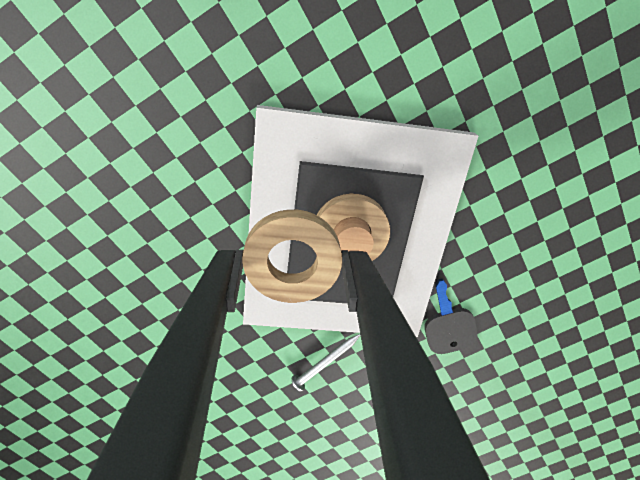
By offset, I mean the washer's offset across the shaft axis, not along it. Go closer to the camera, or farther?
Farther.
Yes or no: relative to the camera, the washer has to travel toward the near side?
No
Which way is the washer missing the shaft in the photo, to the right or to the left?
It's missing it to the left.
